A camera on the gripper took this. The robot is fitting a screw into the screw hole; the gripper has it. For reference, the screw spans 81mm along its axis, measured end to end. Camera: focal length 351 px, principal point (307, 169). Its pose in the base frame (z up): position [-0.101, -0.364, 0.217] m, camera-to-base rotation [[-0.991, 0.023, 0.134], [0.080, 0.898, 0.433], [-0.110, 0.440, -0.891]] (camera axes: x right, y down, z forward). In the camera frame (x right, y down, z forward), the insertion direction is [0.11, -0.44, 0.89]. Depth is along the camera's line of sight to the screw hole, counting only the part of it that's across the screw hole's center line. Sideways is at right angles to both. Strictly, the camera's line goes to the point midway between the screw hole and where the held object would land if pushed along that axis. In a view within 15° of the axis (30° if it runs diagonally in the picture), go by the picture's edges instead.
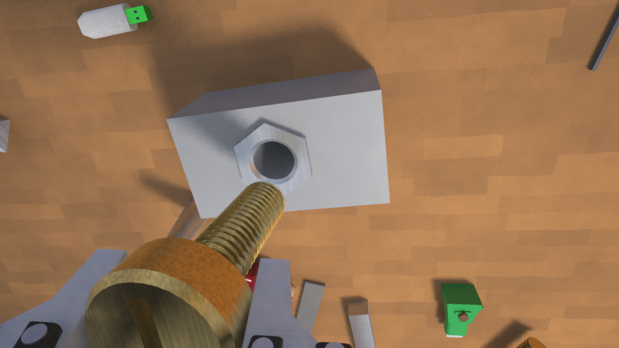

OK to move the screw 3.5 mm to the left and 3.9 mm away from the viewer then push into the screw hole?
No. That move goes the wrong way. Tilt the screw's back end 7.4° to the right and 4.4° away from the viewer, pivoting on its leading end. Move the screw 3.5 mm to the left and 3.9 mm toward the viewer. Then slide it straight in.
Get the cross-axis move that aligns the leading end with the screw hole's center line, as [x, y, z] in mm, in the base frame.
[1.2, -5.1, 0.0]
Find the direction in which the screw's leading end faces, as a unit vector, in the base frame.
[-0.08, 0.13, -0.99]
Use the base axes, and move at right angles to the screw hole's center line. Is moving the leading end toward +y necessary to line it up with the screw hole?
No
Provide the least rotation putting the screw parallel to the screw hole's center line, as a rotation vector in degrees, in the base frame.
[-7, -4, 0]
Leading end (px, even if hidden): (264, 201)
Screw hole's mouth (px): (273, 162)
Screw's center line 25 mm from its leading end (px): (243, 228)
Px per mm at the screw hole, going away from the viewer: 1.8
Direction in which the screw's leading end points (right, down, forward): [0.20, -0.32, 0.93]
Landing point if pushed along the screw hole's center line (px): (276, 171)
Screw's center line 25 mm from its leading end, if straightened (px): (249, 236)
